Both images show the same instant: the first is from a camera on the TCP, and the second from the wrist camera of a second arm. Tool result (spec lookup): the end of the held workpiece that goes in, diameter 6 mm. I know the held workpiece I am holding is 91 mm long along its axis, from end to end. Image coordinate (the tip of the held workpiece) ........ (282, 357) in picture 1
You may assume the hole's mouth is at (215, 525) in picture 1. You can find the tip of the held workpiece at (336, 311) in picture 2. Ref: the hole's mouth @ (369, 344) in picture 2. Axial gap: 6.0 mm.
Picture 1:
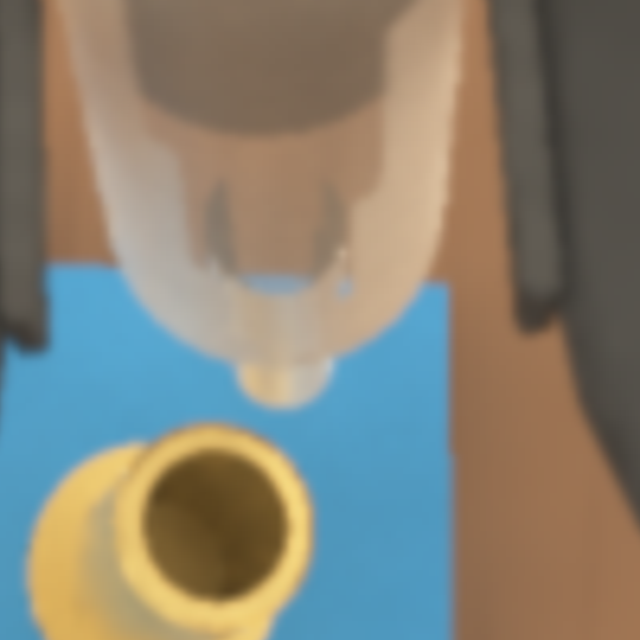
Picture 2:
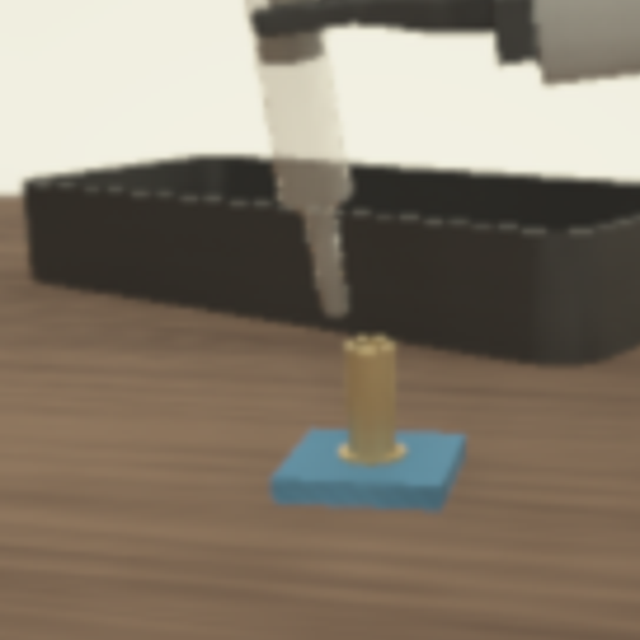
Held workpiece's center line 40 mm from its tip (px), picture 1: (266, 74)
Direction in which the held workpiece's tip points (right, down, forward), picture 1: [0.08, 0.45, 0.89]
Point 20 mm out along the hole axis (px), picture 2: (367, 245)
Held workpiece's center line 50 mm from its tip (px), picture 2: (293, 63)
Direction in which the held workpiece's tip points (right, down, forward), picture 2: [0.15, 0.88, 0.46]
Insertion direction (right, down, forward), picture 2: [0.03, 0.95, 0.31]
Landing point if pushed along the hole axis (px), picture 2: (337, 340)
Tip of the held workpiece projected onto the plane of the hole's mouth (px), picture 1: (262, 377)

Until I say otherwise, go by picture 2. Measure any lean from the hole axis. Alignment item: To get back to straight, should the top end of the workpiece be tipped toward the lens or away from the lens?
The top end should be tipped 9° away from the lens.

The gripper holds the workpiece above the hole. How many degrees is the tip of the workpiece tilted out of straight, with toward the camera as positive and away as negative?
-9°

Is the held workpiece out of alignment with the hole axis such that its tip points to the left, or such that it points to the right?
Right

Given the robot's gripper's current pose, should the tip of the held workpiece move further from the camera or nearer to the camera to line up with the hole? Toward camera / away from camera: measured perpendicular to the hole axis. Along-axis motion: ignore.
Nearer

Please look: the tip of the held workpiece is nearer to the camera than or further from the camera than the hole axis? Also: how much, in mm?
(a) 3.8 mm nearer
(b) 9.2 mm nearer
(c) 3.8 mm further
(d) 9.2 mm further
c

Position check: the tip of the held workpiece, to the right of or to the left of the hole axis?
Left

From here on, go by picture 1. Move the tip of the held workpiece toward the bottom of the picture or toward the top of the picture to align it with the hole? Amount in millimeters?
Down, 7.1 mm

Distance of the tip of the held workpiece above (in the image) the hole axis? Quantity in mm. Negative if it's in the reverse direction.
7.1

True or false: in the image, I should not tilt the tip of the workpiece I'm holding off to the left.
False

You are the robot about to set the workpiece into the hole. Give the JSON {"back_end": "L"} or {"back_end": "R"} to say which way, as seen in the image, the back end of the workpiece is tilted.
{"back_end": "L"}
